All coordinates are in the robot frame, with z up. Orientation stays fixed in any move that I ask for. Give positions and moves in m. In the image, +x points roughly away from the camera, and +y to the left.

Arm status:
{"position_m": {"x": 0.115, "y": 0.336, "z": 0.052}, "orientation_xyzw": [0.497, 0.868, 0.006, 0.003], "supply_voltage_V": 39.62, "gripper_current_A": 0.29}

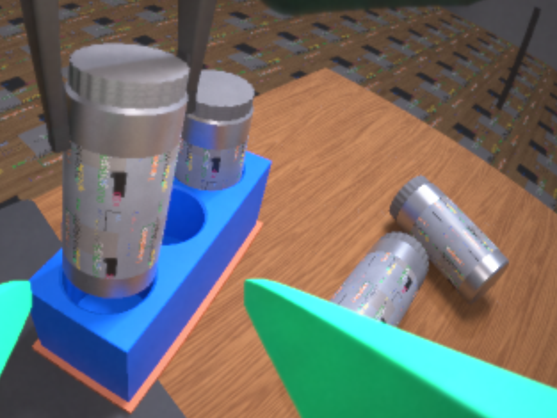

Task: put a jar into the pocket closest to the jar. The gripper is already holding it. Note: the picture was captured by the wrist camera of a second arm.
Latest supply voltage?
39.62 V
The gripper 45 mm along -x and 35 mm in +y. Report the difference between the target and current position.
{"x": -0.045, "y": 0.035, "z": 0.000}
